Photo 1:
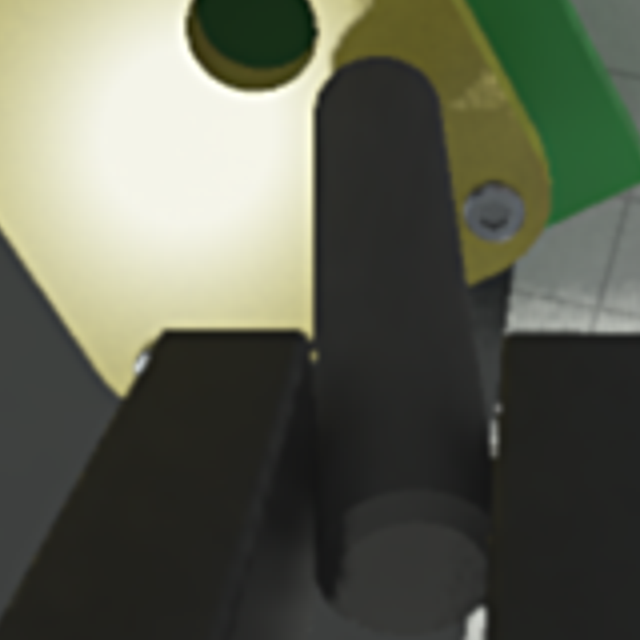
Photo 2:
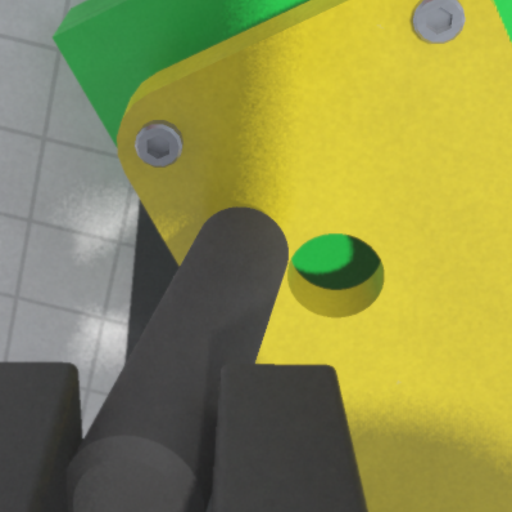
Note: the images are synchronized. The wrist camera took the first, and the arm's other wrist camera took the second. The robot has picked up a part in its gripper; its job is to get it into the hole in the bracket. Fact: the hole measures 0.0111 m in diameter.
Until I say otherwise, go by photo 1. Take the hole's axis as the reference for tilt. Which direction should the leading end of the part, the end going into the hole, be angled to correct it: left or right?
right
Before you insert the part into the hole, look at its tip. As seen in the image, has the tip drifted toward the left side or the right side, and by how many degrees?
The left side, 7 degrees
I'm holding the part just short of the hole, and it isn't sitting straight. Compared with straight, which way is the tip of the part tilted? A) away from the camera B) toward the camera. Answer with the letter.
B
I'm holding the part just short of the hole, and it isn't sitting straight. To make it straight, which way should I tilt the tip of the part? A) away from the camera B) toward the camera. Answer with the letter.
A
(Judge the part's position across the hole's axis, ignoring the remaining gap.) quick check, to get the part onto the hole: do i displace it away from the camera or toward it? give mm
toward the camera, 2.2 mm
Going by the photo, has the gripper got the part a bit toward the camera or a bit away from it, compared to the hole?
A bit away from the camera, 2.2 mm.
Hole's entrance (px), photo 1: [251, 30]
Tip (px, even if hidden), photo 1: [376, 106]
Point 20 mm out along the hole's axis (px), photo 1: [217, 113]
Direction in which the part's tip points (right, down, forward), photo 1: [-0.09, -0.48, 0.87]
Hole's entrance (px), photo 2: [335, 276]
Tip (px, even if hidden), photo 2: [243, 248]
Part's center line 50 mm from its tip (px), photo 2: [139, 484]
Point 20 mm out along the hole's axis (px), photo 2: [334, 376]
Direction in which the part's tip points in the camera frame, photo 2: [0.18, -0.31, 0.93]
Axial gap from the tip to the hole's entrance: 4.0 mm
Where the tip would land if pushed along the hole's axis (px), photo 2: [246, 231]
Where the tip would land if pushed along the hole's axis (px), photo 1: [378, 90]
